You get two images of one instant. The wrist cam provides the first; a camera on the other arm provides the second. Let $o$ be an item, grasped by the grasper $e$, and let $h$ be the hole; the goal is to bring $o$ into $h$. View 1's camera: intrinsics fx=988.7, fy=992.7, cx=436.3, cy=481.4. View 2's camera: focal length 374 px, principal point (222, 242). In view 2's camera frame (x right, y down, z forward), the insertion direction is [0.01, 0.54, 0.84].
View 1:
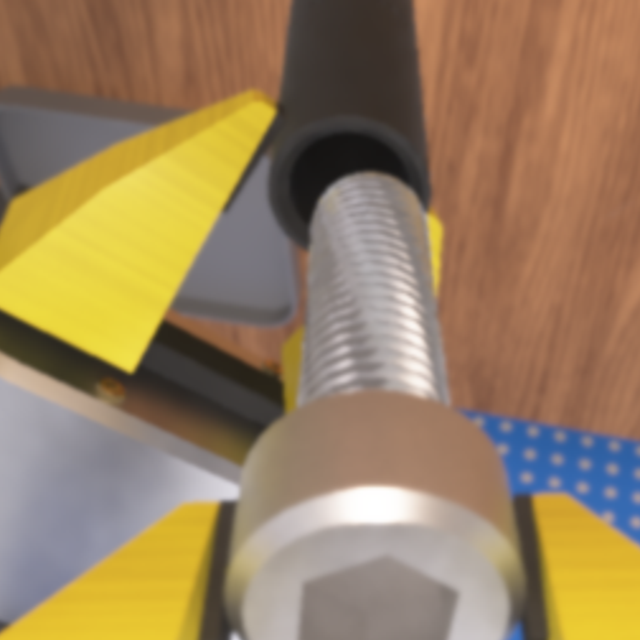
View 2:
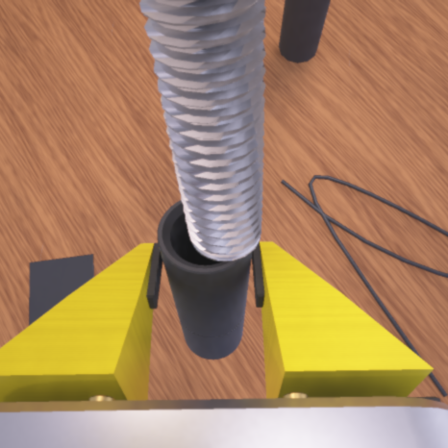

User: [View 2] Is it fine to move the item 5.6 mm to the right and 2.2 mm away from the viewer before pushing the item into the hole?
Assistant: No. That move goes the wrong way. Swing the item's back end 3 deg to the right and 5 deg toward the viewer, pivoting on its tip. Shift the item 5.6 mm to the left and 2.2 mm away from the viewer. Then guide it straight in.
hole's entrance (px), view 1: (349, 195)
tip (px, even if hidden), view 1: (370, 225)
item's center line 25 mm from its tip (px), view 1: (371, 299)
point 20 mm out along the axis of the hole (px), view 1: (348, 263)
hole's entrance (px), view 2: (205, 230)
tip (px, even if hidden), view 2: (225, 233)
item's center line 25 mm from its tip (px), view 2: (219, 163)
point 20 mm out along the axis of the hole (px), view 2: (201, 182)
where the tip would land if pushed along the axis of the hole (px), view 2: (225, 236)
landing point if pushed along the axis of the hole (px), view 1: (370, 222)
